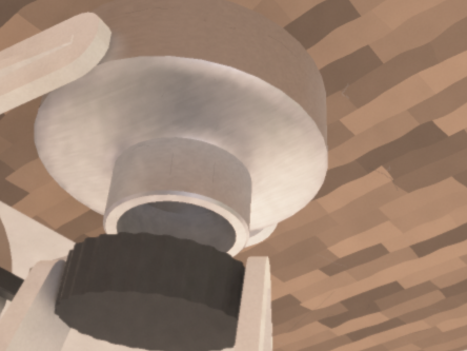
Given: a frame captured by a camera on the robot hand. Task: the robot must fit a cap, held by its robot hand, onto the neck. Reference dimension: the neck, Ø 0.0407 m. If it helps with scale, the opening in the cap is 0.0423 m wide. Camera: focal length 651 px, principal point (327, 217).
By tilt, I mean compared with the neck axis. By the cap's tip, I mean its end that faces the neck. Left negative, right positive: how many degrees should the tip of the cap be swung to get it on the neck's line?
-3°
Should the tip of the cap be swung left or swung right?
It should be swung left.
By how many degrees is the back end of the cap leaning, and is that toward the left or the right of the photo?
3°, toward the left.
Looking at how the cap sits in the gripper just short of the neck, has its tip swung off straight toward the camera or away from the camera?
Its tip has swung 6° toward the camera.
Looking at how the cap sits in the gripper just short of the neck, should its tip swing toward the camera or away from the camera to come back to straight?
Its tip should swing 6° away from the camera.
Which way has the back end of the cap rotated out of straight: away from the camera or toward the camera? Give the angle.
Away from the camera, 6°
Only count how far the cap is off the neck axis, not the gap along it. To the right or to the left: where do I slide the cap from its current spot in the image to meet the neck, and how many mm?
To the right, 2.3 mm
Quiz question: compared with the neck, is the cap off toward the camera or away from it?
Toward it
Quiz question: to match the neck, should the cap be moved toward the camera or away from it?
Away from it
